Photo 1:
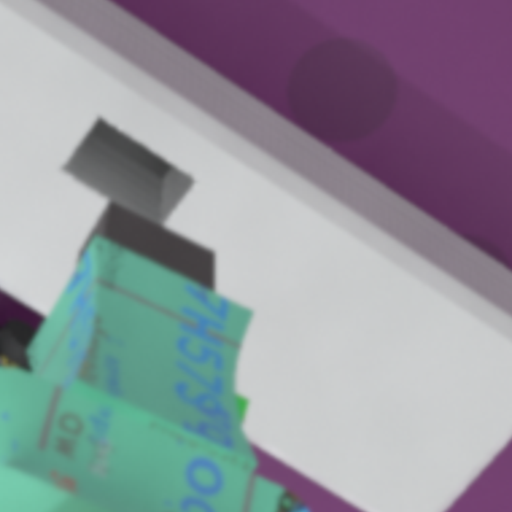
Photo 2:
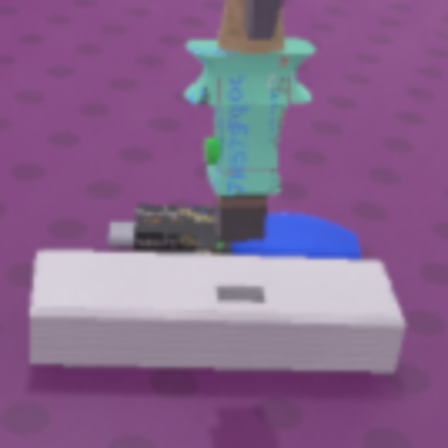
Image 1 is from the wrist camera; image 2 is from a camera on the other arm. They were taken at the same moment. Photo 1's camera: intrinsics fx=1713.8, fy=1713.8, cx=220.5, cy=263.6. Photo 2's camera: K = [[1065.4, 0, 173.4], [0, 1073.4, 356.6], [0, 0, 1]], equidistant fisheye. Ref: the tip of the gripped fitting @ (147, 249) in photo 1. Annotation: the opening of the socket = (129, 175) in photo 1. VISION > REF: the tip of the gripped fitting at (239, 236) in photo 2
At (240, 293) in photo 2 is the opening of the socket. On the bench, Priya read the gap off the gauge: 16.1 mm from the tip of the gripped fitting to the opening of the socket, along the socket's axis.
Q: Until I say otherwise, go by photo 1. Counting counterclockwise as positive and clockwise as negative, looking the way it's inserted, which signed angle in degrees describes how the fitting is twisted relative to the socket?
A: 6°
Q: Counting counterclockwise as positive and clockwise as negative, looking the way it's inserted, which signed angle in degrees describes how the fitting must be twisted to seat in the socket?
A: -6°
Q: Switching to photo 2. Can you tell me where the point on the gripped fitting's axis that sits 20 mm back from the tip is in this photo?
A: (244, 153)
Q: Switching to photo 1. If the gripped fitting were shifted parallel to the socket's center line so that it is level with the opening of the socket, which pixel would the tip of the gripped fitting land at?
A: (154, 177)
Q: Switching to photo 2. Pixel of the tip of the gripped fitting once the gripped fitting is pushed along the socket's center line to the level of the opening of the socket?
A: (232, 296)
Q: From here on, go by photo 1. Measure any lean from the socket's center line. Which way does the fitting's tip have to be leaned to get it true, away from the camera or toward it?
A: Away
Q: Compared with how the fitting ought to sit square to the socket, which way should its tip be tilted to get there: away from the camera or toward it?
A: Away from the camera
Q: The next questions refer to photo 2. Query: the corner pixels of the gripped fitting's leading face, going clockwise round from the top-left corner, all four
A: (215, 231), (257, 229), (263, 240), (220, 243)
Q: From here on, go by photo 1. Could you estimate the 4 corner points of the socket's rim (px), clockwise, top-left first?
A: (99, 117), (197, 181), (158, 232), (61, 169)
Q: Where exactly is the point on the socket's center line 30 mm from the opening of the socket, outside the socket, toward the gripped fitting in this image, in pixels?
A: (110, 322)
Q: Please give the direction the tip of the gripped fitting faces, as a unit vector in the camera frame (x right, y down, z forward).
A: [0.01, -0.49, 0.87]
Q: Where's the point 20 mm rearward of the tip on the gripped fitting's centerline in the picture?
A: (136, 378)
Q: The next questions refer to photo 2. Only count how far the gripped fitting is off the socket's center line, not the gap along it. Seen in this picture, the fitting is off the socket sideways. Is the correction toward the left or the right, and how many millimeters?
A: Toward the right, 1.8 mm
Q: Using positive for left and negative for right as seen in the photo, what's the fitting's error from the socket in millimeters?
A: +1.8 mm
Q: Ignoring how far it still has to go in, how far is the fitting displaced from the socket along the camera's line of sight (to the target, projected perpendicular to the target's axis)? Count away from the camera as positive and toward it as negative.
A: -1.5 mm
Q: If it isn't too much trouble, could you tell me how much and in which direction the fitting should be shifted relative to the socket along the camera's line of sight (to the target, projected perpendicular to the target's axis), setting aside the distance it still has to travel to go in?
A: 1.5 mm away from the camera
